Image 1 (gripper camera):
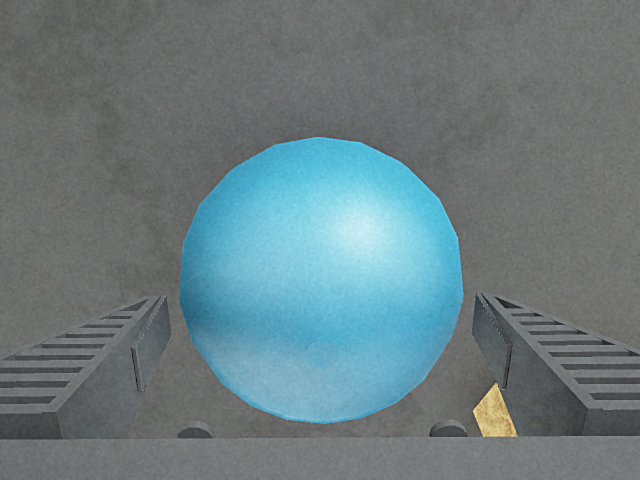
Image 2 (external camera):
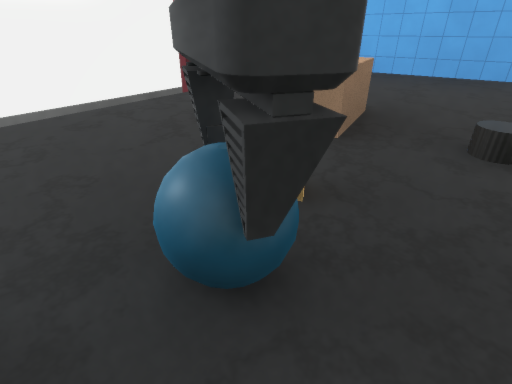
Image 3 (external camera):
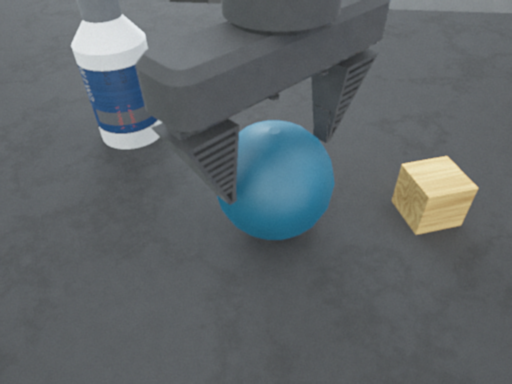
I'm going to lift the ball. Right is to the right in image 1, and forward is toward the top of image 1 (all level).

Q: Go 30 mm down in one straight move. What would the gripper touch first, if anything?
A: The ball
